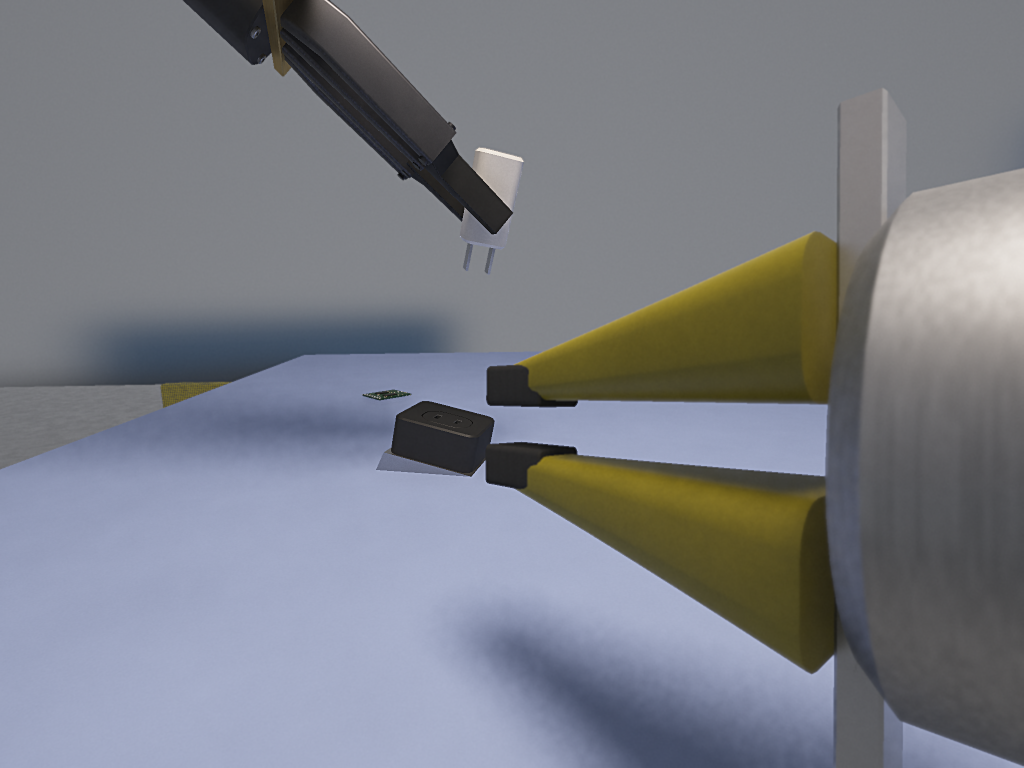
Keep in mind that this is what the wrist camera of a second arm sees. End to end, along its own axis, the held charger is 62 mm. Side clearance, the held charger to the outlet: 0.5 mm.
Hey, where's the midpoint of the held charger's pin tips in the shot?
[476, 271]
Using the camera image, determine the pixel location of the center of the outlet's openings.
[447, 419]
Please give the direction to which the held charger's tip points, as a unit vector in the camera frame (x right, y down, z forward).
[-0.22, 0.90, 0.37]
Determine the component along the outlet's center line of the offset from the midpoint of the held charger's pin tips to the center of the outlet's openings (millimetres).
87 mm
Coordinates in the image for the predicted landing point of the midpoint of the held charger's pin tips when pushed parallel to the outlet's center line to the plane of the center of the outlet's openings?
[450, 419]
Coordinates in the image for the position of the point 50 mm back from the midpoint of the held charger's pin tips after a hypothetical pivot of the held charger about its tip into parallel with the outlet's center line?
[493, 177]
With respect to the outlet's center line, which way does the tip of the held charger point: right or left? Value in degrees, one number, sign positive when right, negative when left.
-1
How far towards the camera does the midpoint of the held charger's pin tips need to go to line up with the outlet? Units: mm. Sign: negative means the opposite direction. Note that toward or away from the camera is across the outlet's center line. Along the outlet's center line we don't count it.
0
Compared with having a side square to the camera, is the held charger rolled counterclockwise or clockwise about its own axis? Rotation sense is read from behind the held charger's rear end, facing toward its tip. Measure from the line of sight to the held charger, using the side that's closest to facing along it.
Counterclockwise
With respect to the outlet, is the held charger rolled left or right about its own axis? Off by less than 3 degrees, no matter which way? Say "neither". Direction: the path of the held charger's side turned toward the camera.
Right
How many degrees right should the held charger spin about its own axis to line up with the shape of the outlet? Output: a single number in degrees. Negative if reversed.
-33
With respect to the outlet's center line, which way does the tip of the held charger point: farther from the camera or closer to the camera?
Farther
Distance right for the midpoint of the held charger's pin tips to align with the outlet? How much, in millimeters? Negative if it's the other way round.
-2
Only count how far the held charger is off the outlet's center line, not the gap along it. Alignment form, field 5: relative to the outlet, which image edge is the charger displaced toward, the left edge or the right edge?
Right edge
